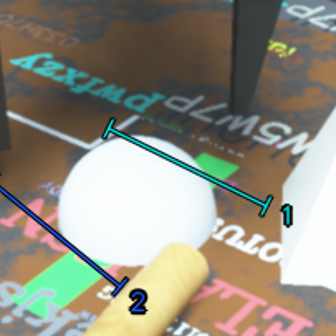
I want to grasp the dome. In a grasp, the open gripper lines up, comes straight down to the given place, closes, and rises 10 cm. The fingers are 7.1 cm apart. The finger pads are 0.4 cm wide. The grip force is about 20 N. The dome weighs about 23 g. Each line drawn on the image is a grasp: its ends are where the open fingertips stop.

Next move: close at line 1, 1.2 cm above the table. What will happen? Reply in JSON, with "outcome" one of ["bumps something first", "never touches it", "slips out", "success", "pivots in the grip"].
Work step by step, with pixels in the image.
Open fingertips: (108, 128) and (266, 206)
Way in: clear.
The fingers overlap it by 0.8 cm from their tips.
They meet a corner or a slope.
That's too steep for friction to hold.
Answer: {"outcome": "slips out"}
